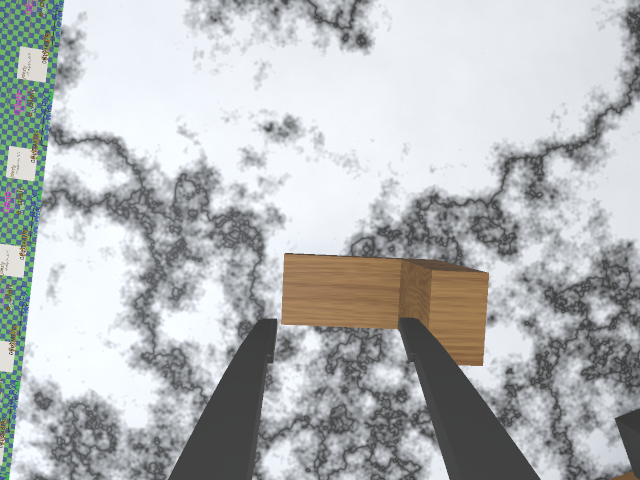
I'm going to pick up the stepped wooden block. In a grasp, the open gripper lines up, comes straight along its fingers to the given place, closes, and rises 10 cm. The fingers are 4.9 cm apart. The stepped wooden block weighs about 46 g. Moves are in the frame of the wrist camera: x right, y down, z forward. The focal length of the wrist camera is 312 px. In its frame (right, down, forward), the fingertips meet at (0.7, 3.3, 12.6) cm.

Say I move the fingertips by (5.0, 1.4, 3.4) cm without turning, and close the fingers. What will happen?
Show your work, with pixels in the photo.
Open fingertips: (384, 331) and (479, 330)
Their height above the table: 2.6 cm
Way in: clear.
The fingers overlap it by 1.5 cm from their tips.
Width at the pads: 2.3 cm
Once gripped, the pads press on it head-on.
Weight: about 46 g
Center of mass: (401, 298)
The pads can hold that.
Answer: It's held firmly, and lifts cleanly.

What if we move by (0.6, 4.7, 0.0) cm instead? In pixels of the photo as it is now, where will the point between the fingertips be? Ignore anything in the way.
(353, 437)

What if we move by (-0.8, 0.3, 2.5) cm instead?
(319, 314)

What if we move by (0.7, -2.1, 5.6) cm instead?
(345, 260)

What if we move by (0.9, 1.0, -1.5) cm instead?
(366, 359)

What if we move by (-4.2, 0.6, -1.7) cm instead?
(221, 350)

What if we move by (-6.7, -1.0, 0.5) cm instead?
(178, 293)

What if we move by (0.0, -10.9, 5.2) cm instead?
(332, 106)
